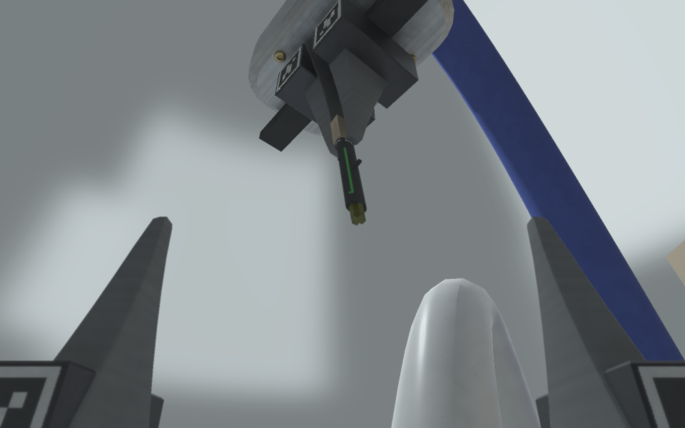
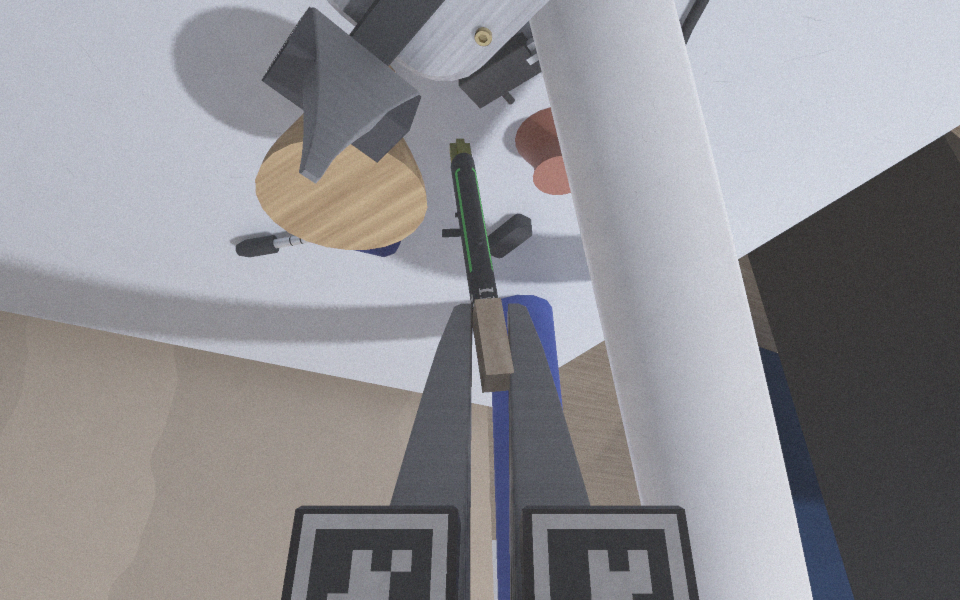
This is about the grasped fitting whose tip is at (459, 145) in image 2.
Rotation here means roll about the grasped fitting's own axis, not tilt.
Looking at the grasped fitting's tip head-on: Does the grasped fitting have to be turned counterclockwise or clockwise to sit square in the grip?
clockwise
